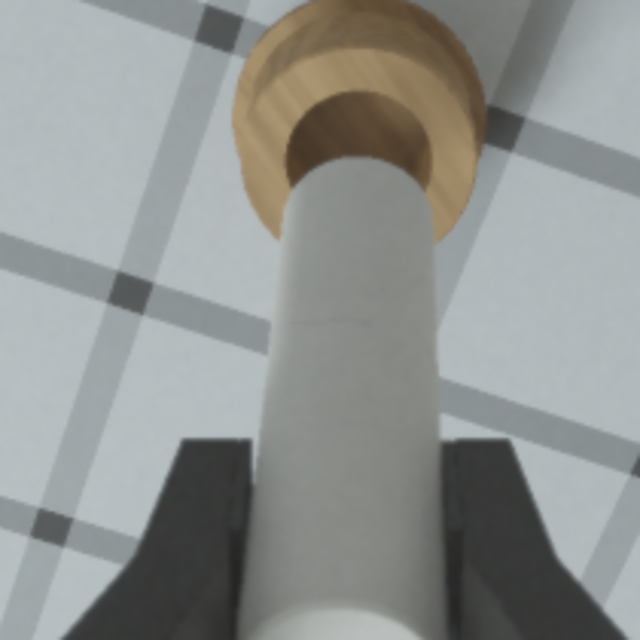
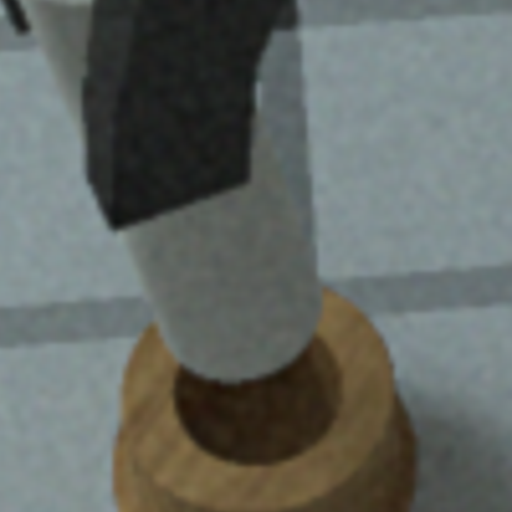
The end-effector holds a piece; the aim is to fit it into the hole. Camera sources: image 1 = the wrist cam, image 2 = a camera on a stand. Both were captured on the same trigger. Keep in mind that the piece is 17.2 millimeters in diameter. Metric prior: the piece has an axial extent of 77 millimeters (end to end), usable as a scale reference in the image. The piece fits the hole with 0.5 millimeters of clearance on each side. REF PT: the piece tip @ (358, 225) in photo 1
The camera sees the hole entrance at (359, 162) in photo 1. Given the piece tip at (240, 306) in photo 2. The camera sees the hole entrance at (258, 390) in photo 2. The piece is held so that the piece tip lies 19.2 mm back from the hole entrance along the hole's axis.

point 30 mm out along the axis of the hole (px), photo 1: (358, 251)
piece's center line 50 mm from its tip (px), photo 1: (348, 484)
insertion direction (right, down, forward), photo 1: [-0.01, -0.41, 0.91]
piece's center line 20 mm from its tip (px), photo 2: (205, 216)
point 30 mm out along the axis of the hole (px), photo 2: (244, 250)
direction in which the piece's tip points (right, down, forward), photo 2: [0.04, 0.53, 0.85]
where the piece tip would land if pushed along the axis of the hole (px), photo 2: (249, 393)
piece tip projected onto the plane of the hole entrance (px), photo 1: (358, 169)

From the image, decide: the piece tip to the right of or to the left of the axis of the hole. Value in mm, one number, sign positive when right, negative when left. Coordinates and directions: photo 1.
-0.1

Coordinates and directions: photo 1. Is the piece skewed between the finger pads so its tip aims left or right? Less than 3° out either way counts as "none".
none

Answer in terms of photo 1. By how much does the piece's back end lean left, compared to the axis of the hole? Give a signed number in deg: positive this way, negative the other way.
0.8

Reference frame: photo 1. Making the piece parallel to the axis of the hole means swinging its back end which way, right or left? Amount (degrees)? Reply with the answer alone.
right, 0.8°

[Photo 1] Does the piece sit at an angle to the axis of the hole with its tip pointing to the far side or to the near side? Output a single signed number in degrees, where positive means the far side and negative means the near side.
-7.4

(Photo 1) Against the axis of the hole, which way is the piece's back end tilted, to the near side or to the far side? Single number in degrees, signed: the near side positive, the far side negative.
-7.4

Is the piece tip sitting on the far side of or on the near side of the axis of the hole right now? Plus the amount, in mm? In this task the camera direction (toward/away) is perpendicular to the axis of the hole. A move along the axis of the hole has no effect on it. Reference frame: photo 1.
far side, 1.0 mm
